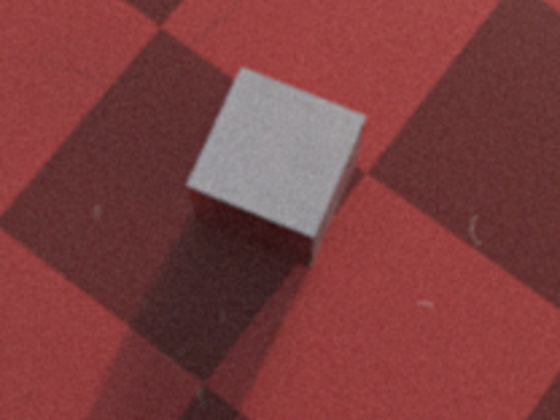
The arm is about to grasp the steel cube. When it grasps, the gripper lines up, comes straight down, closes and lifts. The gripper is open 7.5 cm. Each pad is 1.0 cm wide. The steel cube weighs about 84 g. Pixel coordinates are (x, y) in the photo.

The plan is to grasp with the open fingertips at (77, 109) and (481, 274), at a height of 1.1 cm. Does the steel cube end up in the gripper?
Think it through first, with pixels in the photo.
Way in: clear.
The fingers overlap it by 1.1 cm from their tips.
Width at the pads: 2.1 cm
Once gripped, the pads press on it head-on.
Weight: about 84 g
Center of mass: (277, 171), 0.3 cm horizontally from the middle of where it's gripped
The pads can hold that.
Answer: Yes
